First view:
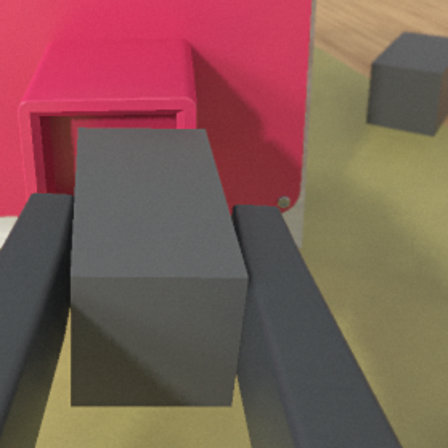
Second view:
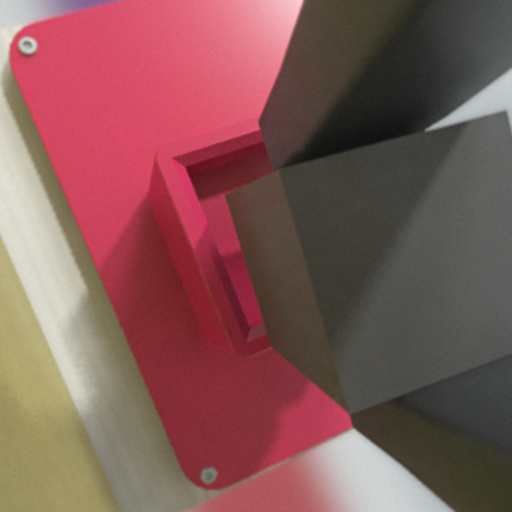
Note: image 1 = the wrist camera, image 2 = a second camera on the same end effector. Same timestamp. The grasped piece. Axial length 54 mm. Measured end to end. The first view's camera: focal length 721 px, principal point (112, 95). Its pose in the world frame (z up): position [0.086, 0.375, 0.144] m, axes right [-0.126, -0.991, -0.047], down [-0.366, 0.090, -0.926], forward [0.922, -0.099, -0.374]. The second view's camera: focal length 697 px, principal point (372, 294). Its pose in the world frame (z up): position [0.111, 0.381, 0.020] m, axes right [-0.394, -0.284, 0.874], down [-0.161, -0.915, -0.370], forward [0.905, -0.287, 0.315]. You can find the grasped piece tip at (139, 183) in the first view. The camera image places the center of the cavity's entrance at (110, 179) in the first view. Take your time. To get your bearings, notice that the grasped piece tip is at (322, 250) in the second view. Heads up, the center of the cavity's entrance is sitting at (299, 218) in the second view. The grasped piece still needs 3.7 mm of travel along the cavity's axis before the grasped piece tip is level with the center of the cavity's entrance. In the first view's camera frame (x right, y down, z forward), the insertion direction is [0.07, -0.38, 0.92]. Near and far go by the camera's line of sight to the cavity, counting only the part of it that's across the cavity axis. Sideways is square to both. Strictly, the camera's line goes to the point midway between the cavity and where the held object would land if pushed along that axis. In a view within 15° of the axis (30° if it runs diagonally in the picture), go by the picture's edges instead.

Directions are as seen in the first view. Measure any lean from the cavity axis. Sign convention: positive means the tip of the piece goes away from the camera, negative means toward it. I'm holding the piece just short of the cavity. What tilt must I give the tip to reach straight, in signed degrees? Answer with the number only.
2.4

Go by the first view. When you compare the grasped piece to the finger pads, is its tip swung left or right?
left
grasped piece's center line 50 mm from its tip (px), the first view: (153, 329)
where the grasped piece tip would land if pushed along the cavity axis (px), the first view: (139, 175)
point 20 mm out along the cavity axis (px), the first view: (104, 223)
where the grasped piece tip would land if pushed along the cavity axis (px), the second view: (317, 251)

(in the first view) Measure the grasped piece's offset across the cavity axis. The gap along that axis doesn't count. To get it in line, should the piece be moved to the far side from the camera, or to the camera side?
To the far side from the camera, 2.0 mm.
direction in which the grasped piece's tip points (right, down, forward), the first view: [-0.02, -0.42, 0.91]

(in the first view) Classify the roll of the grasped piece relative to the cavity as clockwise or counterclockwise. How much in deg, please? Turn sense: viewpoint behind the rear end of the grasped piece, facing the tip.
clockwise, 4.2 degrees

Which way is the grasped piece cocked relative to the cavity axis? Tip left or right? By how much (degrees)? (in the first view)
left, 5.1 degrees
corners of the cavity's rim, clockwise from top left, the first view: (38, 119), (176, 117), (178, 237), (49, 237)
